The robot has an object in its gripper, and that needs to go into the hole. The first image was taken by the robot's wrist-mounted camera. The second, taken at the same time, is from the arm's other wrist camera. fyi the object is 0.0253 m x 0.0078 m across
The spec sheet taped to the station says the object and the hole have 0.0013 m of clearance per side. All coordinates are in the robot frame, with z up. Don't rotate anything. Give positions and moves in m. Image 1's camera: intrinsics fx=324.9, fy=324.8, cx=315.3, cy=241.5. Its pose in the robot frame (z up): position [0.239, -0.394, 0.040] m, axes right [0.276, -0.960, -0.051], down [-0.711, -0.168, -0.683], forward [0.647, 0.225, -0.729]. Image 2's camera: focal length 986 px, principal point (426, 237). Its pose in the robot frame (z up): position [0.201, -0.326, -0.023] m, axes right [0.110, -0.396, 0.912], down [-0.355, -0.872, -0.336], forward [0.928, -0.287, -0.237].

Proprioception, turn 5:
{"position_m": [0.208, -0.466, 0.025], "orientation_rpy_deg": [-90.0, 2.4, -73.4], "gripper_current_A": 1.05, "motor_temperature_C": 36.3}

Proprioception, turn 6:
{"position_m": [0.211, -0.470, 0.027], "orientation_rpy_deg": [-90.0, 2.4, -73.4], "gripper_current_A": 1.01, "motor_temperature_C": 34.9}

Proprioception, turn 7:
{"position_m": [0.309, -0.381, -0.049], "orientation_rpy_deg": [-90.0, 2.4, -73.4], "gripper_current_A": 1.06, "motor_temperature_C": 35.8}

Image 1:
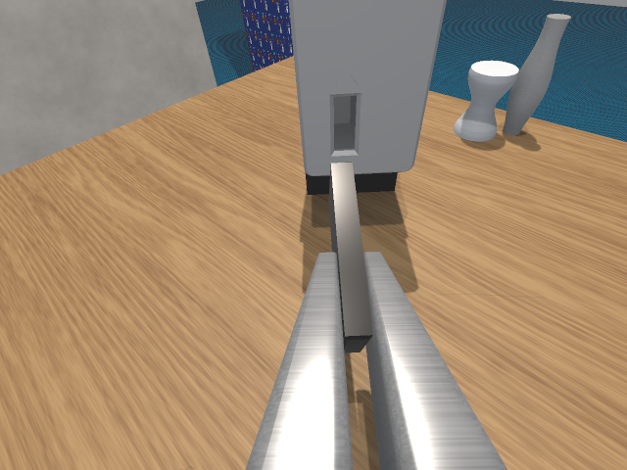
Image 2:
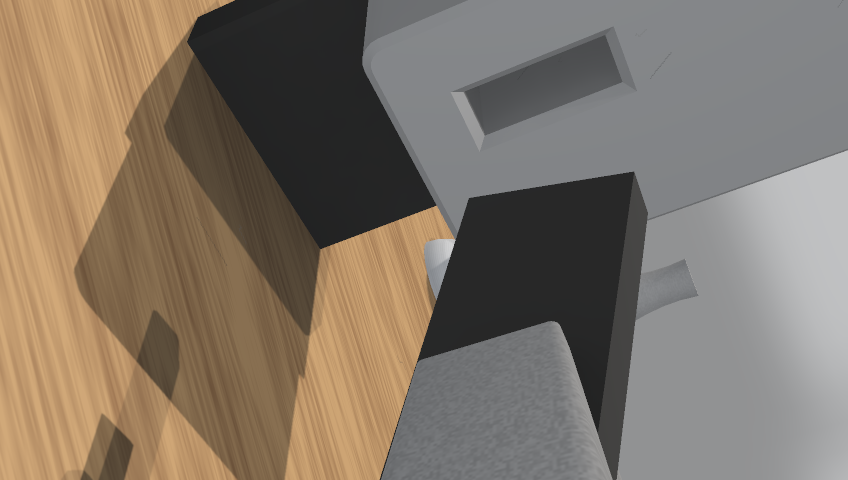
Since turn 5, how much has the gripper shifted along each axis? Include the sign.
[0.101, 0.085, -0.074]

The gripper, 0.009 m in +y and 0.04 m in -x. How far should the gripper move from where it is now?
[-0.040, 0.009, 0.000]

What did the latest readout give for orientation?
[-90.0, 2.4, -73.4]

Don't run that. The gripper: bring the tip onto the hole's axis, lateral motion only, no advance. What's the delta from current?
[0.002, -0.005, 0.001]
